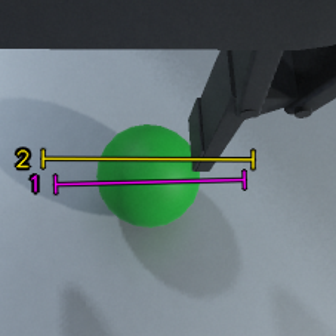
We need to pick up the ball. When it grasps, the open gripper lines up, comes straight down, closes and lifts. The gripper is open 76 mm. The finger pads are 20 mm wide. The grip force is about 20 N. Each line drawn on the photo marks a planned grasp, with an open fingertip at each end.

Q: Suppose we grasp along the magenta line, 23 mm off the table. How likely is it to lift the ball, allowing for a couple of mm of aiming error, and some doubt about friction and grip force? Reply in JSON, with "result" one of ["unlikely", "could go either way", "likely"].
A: {"result": "likely"}
